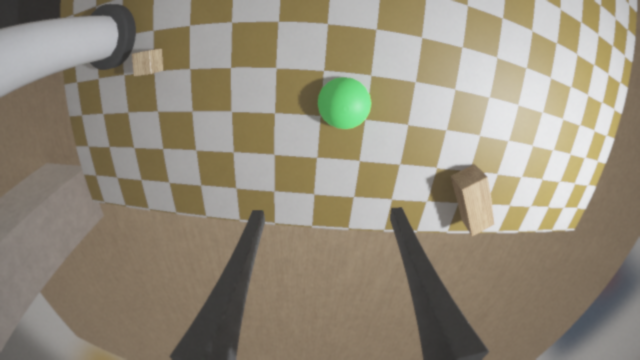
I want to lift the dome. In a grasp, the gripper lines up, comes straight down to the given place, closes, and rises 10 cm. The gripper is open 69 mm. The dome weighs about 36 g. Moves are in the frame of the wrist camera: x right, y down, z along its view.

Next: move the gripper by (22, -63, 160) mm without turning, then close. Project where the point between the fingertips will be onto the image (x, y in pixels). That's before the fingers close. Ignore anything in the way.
(342, 141)

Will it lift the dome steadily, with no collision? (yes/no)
no

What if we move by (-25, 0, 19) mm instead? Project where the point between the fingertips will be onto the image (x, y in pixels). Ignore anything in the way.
(285, 210)

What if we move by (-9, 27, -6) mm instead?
(309, 265)

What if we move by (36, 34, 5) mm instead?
(388, 269)

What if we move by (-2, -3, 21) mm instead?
(323, 206)

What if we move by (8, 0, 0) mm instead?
(343, 214)

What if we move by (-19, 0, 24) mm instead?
(295, 210)

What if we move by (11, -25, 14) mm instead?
(346, 169)

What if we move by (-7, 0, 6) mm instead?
(314, 213)
